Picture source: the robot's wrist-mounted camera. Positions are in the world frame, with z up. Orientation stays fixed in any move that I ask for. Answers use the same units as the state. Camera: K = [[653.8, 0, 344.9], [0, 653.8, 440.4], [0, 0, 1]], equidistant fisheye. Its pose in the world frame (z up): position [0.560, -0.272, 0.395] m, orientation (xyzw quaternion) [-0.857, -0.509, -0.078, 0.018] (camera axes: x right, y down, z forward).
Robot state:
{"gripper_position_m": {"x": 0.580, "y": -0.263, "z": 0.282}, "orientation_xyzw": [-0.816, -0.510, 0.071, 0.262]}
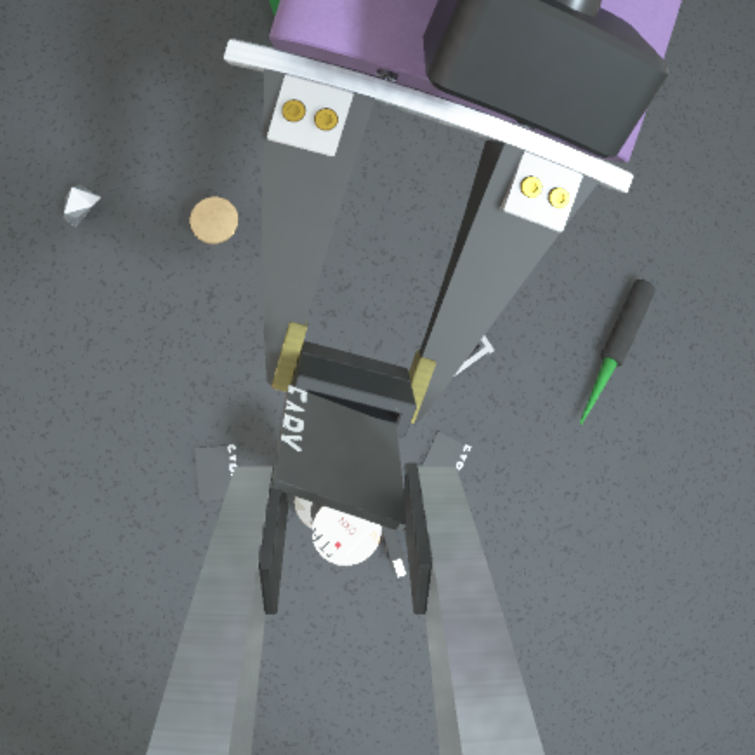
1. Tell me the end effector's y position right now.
-0.263
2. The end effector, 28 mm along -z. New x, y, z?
{"x": 0.580, "y": -0.263, "z": 0.254}
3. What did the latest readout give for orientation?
[-0.816, -0.510, 0.071, 0.262]
